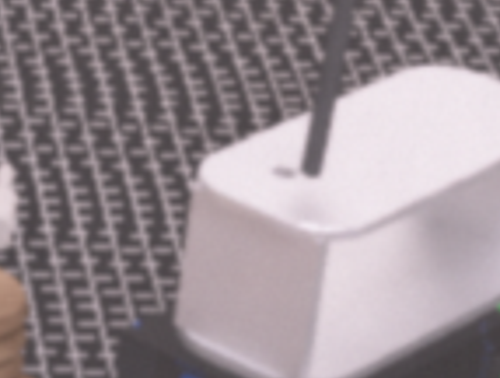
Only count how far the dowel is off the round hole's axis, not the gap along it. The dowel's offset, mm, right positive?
4.8 mm

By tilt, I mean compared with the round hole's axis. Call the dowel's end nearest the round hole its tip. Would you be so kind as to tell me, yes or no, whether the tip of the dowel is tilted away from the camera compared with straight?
No

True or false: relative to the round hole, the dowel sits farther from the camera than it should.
False

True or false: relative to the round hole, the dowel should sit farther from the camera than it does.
True

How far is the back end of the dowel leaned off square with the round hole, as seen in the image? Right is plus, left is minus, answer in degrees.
3°
